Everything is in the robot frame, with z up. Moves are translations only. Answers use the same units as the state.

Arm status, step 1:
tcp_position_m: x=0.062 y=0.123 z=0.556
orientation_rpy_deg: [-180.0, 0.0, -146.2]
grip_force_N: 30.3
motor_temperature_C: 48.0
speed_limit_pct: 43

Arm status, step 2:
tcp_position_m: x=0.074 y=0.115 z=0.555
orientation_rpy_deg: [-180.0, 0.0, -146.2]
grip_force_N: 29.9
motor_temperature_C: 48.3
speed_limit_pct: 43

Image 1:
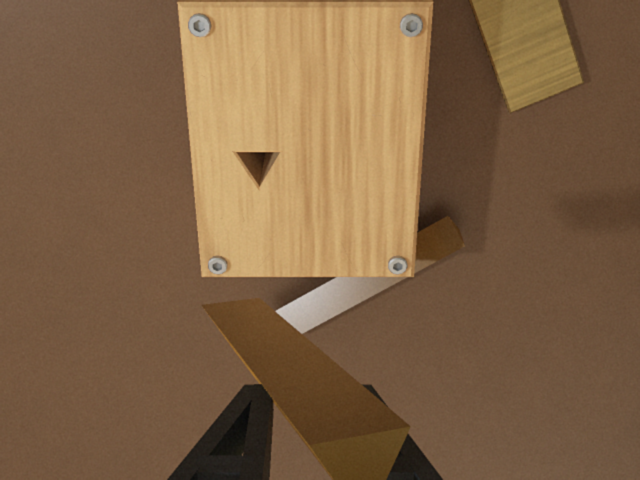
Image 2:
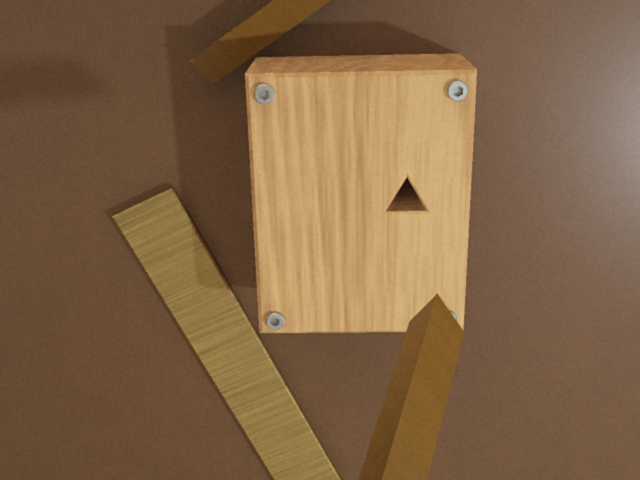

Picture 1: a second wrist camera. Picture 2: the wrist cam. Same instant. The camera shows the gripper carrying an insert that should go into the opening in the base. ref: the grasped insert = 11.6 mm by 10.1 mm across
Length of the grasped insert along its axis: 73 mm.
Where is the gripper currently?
x=0.074 y=0.115 z=0.555

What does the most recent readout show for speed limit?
43%

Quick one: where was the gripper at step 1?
x=0.062 y=0.123 z=0.556
